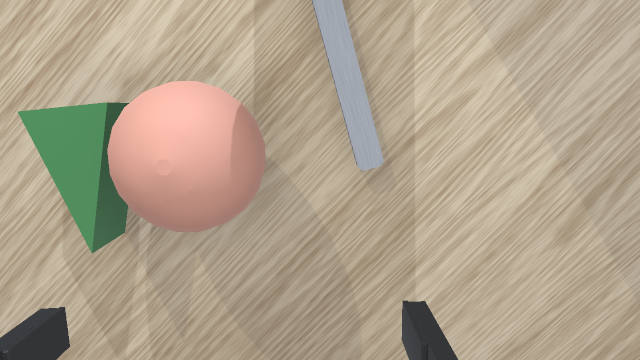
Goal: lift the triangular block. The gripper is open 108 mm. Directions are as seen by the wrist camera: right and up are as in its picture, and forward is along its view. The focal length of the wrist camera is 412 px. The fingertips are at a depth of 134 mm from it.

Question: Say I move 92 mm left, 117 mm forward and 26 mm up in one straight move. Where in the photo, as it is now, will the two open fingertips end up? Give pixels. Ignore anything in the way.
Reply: [34, 215] and [212, 212]

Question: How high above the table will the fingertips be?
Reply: -7 mm

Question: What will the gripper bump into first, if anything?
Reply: The ball
